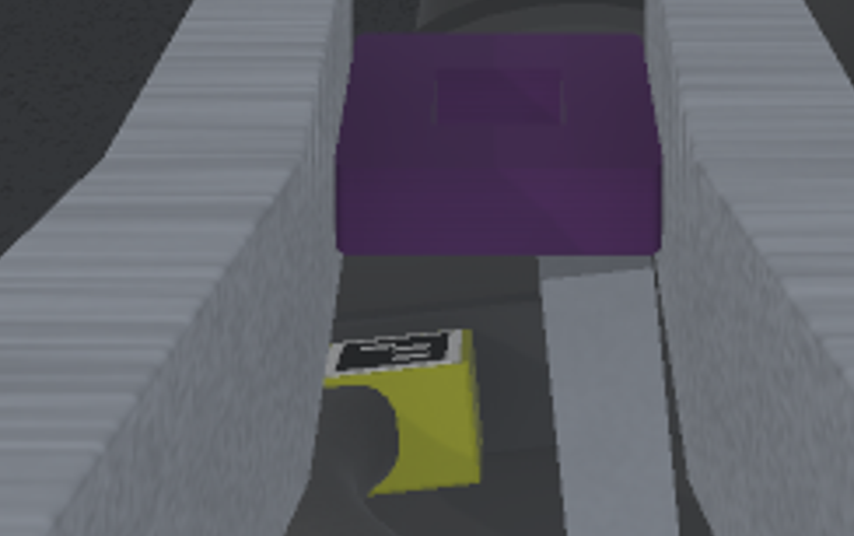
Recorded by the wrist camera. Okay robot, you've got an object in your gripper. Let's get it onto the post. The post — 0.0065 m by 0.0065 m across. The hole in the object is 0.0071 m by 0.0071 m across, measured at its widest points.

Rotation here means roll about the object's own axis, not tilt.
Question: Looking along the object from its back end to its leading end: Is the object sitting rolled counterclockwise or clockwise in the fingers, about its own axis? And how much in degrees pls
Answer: 0 degrees

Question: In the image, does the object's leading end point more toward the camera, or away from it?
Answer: away
